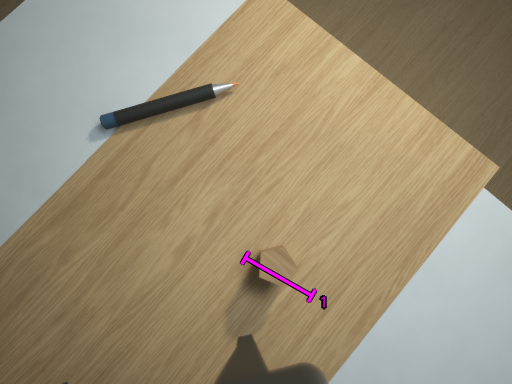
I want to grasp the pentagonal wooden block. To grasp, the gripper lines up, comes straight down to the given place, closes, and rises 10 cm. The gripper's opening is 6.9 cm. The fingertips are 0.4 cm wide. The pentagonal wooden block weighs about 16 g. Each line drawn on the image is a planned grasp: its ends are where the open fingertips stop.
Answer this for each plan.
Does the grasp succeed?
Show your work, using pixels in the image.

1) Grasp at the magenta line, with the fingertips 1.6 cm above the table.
Open fingertips: (245, 257) and (311, 295)
Way in: clear.
The fingers overlap it by 2.2 cm from their tips.
Width at the pads: 2.4 cm
Once gripped, the pads press on it about 20° from head-on.
Weight: about 16 g
Center of mass: (275, 263), 0.9 cm horizontally from the middle of where it's gripped
The pads can hold that.
Answer: Yes.
